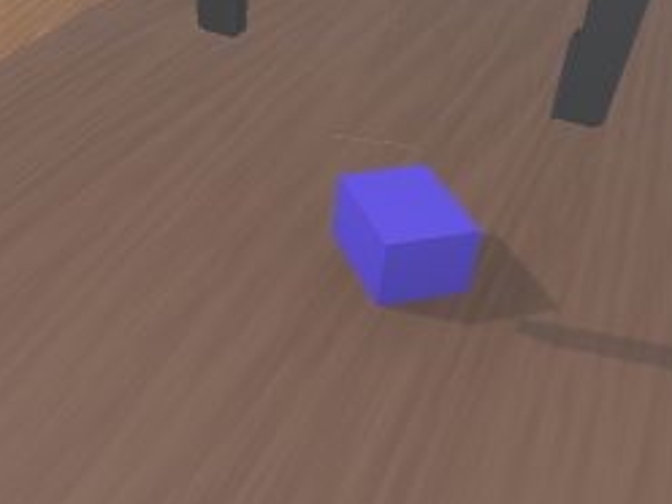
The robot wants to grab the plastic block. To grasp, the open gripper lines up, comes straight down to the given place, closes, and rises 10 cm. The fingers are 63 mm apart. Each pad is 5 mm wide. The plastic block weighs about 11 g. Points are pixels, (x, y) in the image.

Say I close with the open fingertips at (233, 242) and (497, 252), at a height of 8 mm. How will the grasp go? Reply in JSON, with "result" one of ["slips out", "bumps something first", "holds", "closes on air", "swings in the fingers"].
{"result": "holds"}
